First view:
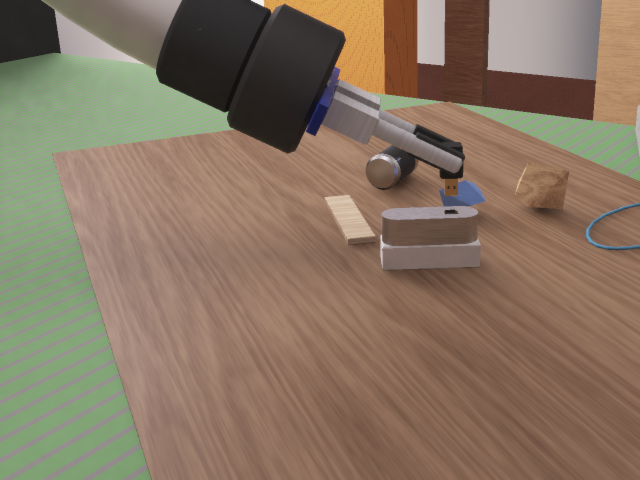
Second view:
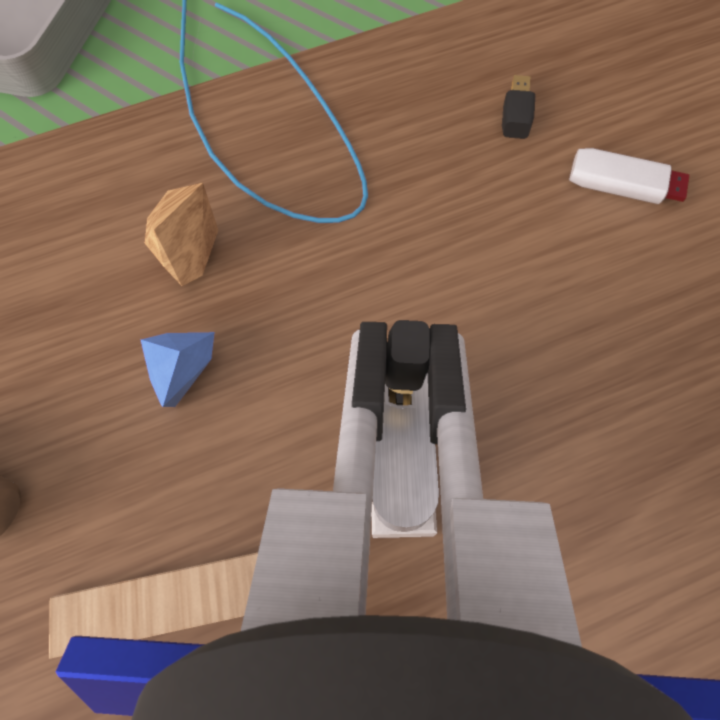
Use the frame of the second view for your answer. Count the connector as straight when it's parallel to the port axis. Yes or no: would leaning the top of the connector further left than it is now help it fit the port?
yes
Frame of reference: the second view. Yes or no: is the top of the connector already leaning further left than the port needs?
no
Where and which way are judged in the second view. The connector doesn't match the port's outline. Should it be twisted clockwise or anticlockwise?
anticlockwise
